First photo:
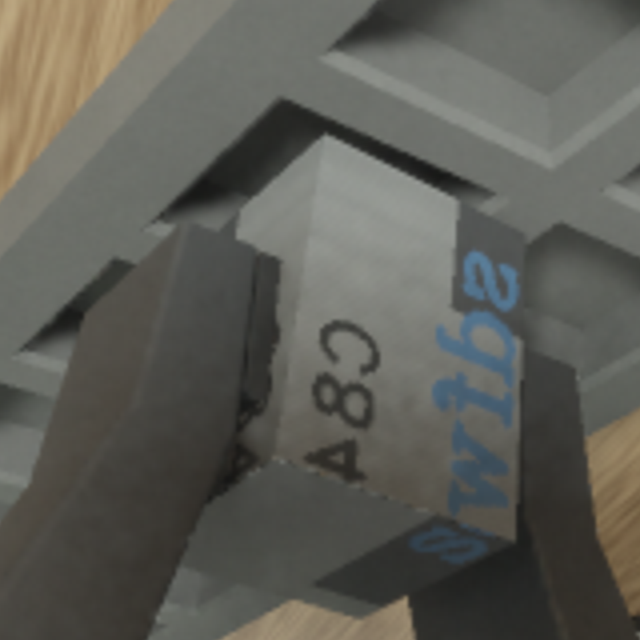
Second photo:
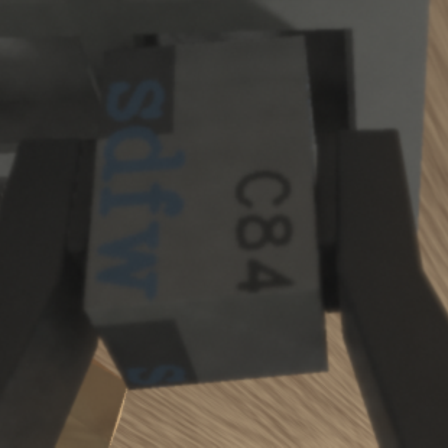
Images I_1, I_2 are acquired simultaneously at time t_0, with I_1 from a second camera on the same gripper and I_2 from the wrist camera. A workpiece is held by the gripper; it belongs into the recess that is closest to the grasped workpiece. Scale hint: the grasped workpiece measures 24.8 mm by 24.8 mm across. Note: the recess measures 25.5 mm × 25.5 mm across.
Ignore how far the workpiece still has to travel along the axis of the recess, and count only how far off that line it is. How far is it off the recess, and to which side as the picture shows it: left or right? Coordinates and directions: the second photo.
4.8 mm to the left

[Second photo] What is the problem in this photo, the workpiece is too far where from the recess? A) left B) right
A

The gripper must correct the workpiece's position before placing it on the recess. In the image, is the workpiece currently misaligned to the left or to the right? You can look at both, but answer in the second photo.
To the left

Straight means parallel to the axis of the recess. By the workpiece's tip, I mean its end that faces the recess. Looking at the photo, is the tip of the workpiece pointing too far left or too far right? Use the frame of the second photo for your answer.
It's pointing too far left.

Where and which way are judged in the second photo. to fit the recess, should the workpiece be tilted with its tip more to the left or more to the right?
right
